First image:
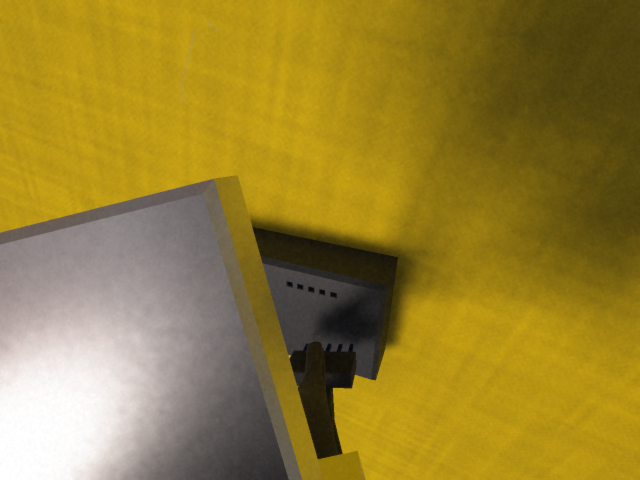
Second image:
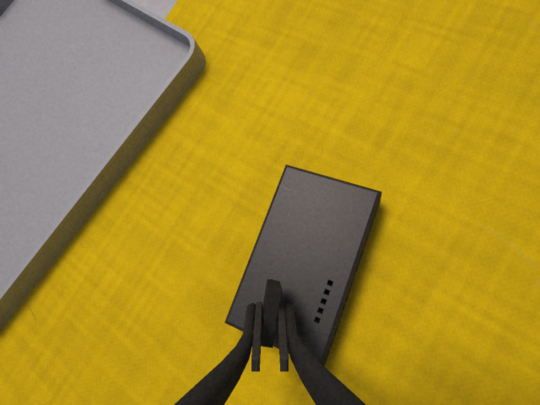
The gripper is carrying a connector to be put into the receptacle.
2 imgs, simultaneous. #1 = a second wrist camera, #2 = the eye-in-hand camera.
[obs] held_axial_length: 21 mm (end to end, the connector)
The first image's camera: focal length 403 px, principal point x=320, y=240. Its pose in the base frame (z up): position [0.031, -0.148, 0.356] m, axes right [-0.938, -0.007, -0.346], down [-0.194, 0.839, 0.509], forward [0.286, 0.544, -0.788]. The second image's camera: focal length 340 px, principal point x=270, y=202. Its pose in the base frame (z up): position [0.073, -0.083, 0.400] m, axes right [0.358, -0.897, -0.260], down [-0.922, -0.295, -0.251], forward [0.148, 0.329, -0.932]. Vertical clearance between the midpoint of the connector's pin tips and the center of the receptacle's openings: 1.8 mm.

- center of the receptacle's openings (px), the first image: x=311, y=289
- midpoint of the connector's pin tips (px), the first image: x=329, y=345
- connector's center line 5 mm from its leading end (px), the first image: x=327, y=352
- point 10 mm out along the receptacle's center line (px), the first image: x=298, y=311
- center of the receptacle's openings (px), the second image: x=323, y=301
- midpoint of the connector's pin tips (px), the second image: x=268, y=299
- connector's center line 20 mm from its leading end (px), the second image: x=270, y=317
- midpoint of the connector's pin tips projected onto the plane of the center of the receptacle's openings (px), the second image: x=269, y=299
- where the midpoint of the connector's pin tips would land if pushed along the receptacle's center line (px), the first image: x=331, y=341

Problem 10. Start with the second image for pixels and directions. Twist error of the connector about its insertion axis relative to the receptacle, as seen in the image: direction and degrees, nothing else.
counterclockwise 11°

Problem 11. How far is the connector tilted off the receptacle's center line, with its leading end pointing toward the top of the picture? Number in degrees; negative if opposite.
15

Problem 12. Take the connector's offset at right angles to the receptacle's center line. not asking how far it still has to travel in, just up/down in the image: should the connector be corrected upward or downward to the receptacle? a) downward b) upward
a

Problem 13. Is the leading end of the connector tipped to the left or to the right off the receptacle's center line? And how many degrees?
left, 17°

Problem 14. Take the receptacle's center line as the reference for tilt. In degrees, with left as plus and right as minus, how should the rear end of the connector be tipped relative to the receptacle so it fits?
+17°

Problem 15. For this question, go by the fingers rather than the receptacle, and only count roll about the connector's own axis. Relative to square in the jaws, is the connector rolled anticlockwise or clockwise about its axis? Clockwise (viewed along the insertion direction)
clockwise

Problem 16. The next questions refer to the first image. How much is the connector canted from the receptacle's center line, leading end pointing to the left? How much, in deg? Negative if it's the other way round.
0

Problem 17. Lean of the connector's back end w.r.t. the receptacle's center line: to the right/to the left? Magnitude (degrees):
0°

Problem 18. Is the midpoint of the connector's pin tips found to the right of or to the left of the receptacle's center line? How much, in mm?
right, 12.8 mm

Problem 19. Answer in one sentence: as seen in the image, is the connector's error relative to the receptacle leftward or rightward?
Its error is rightward.
